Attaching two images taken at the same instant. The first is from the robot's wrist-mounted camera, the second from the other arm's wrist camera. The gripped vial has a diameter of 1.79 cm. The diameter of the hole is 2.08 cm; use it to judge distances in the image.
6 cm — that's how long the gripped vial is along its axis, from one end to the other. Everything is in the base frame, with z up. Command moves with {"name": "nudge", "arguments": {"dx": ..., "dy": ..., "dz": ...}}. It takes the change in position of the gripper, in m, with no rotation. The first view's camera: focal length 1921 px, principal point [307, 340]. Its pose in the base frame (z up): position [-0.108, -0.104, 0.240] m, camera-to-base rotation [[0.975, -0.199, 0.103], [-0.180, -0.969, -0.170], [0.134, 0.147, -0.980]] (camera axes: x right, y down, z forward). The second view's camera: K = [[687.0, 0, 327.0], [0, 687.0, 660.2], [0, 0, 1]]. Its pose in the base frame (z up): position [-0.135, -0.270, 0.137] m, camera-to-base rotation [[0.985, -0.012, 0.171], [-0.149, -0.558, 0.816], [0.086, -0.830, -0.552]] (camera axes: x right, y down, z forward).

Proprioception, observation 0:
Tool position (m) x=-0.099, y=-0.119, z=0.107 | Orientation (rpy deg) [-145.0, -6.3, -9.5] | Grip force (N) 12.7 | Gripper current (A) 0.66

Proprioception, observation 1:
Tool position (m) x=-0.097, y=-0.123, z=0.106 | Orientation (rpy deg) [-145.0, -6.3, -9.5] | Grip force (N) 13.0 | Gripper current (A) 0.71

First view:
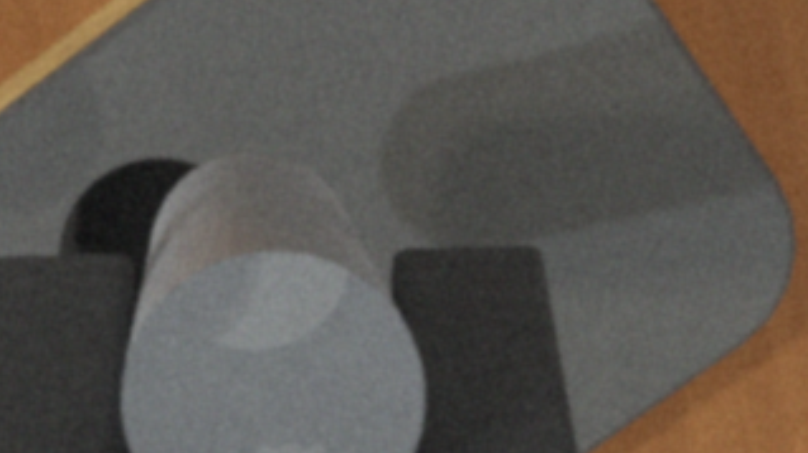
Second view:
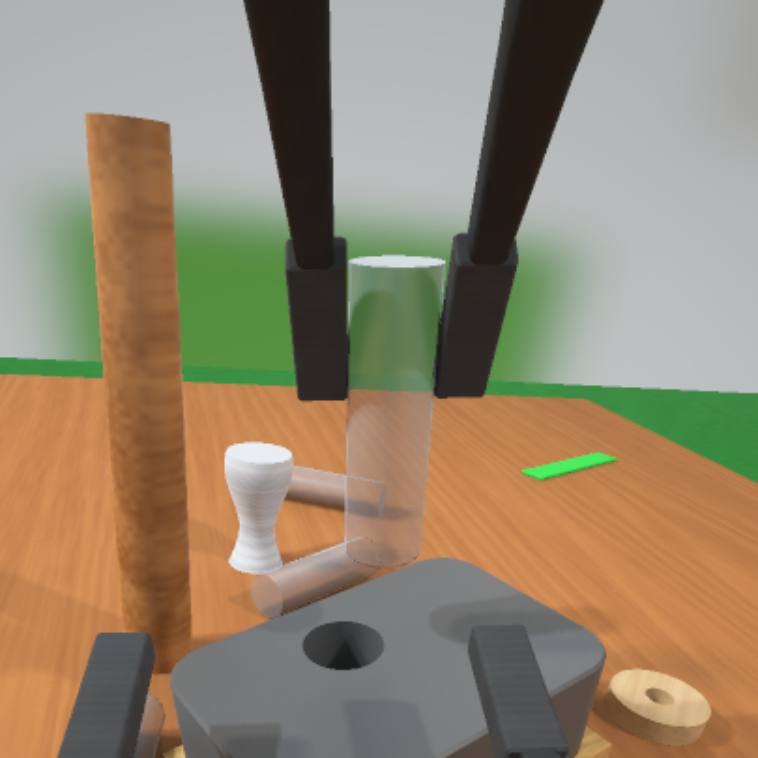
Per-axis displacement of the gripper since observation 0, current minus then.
x=0.002, y=-0.004, z=-0.001
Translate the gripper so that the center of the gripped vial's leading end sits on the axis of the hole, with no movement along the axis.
{"name": "nudge", "arguments": {"dx": -0.010, "dy": -0.003, "dz": -0.001}}
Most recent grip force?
13.0 N
